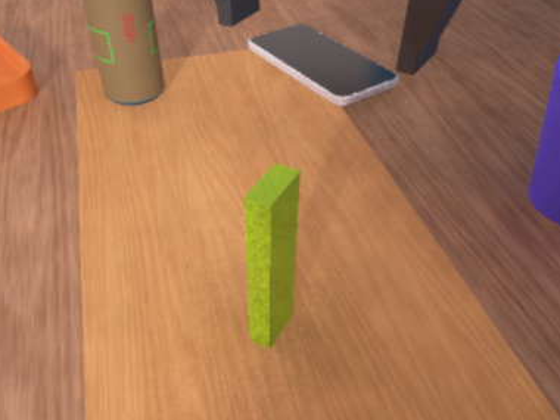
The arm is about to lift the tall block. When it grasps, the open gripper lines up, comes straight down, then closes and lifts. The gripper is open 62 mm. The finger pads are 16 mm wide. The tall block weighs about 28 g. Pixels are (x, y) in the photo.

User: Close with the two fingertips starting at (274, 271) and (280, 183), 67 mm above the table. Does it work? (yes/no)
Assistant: yes
